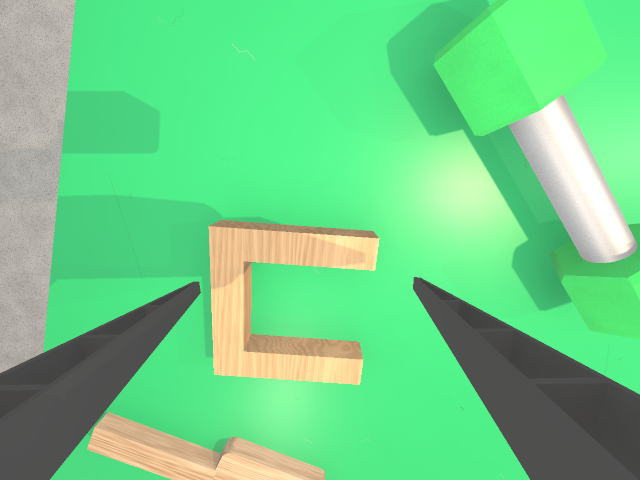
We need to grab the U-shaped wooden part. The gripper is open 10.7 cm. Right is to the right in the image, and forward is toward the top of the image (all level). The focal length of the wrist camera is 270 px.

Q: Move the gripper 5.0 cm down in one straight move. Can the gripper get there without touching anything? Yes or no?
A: No

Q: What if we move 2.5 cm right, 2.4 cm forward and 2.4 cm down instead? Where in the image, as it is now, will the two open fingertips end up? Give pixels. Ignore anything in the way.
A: [257, 230] and [448, 225]

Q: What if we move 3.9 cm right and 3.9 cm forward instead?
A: [273, 210] and [505, 205]

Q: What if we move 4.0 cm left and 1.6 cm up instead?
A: [94, 302] and [333, 297]

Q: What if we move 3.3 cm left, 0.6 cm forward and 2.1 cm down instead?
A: [158, 261] and [344, 257]

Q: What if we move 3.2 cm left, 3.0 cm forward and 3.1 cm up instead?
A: [65, 248] and [358, 242]

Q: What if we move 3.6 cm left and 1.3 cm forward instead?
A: [125, 262] and [342, 257]

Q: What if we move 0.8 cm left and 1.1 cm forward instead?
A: [181, 267] and [399, 262]

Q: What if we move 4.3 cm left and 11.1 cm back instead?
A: [151, 453] and [326, 451]
